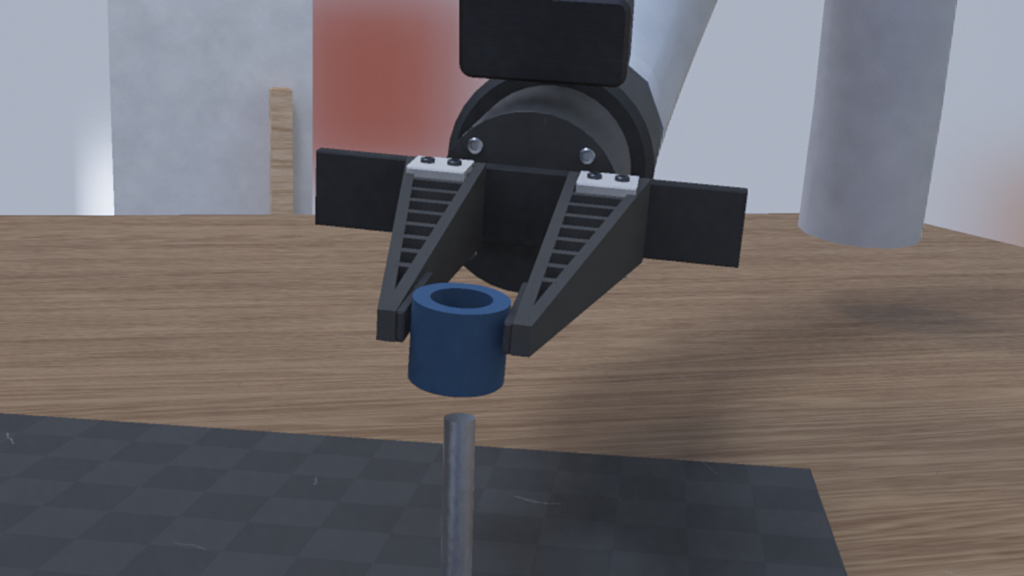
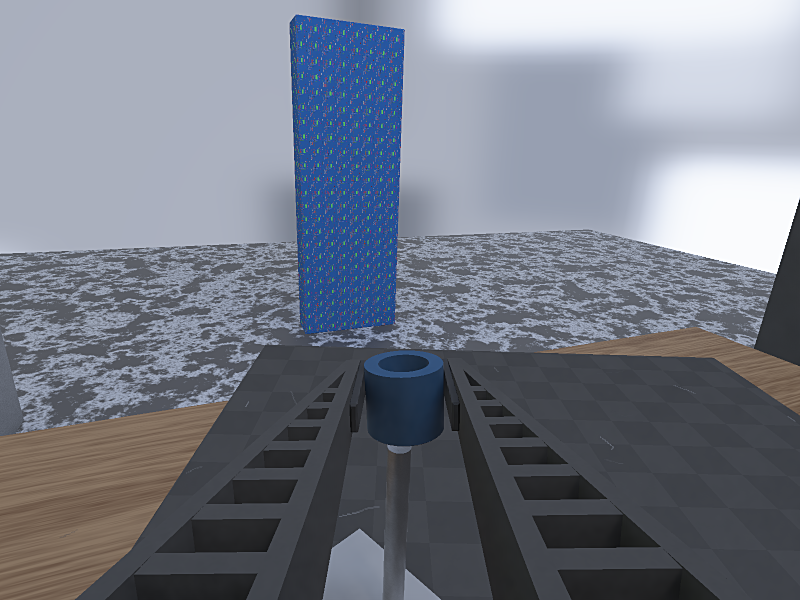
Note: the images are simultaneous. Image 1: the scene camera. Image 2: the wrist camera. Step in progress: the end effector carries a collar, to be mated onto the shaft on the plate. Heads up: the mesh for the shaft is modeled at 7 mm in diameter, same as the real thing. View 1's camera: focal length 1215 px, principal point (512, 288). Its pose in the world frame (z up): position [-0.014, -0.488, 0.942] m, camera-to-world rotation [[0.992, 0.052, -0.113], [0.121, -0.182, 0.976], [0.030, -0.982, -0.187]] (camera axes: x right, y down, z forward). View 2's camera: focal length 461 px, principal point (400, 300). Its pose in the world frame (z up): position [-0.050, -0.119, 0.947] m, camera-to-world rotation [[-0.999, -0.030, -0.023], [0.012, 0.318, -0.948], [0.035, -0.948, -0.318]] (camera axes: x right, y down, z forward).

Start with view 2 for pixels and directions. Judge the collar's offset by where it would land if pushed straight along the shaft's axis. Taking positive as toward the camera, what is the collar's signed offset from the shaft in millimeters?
+2.4 mm
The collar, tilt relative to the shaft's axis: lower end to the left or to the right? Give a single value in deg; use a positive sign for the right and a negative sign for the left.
+4
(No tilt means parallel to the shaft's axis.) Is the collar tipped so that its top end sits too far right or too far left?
left
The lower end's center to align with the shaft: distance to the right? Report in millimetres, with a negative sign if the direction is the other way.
-1.5
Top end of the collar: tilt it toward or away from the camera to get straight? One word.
toward
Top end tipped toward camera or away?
away
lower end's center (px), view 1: (455, 378)
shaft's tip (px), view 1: (459, 417)
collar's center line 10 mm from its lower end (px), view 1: (459, 336)
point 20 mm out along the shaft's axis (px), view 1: (461, 329)
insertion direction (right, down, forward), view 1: [-0.03, 0.98, 0.19]
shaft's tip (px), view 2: (399, 446)
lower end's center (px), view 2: (405, 427)
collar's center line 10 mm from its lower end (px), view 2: (404, 393)
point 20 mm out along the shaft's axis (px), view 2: (402, 384)
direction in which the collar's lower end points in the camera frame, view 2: [0.03, 0.98, 0.21]
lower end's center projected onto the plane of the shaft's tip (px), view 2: (404, 451)
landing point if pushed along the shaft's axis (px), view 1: (455, 413)
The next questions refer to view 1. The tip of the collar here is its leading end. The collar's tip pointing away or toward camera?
away
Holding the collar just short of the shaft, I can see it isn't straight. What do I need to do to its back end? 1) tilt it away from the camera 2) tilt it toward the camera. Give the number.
1
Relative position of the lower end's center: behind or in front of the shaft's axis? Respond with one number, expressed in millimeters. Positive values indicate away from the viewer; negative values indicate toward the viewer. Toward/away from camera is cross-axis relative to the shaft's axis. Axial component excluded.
+2.7
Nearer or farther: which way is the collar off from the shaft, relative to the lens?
Farther
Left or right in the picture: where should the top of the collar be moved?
Left
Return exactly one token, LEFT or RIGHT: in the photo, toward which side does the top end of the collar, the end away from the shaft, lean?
RIGHT
